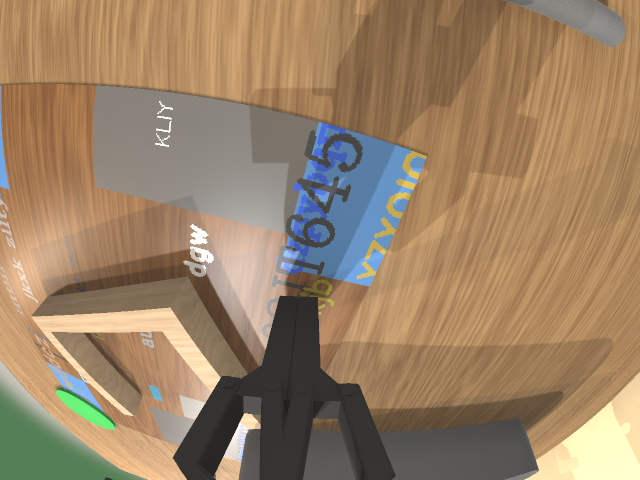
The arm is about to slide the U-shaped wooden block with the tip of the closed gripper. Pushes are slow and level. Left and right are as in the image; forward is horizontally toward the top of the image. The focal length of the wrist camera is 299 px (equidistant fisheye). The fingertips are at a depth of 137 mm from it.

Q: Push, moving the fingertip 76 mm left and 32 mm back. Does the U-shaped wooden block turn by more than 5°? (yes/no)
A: no

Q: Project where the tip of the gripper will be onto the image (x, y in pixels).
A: (173, 338)

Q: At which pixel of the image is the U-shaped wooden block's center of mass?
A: (129, 352)
